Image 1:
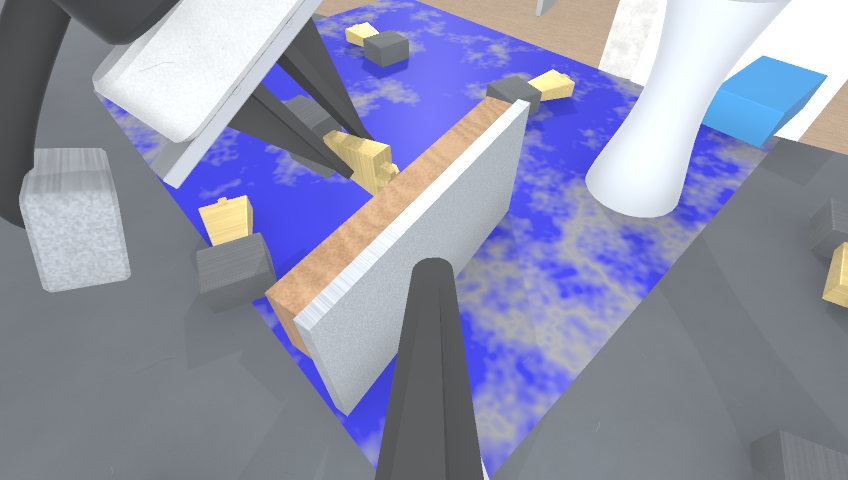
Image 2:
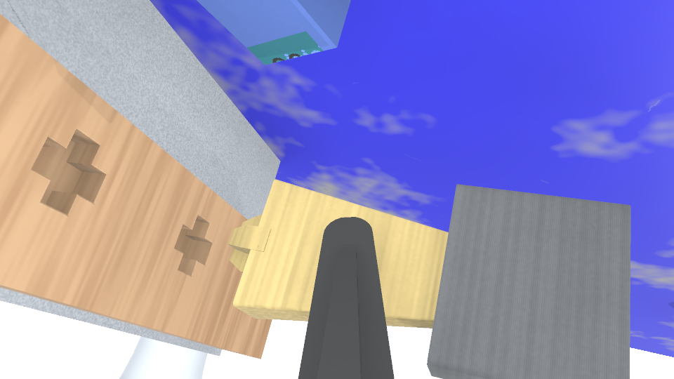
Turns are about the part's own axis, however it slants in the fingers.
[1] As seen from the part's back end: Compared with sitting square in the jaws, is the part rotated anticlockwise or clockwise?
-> anticlockwise

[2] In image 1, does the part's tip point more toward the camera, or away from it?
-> toward

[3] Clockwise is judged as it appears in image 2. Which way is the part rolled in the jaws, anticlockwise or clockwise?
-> anticlockwise

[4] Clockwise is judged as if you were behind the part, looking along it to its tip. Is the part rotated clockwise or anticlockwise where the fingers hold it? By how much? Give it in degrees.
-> 24 degrees anticlockwise

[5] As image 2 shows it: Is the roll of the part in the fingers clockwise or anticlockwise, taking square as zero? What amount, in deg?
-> 24 degrees anticlockwise
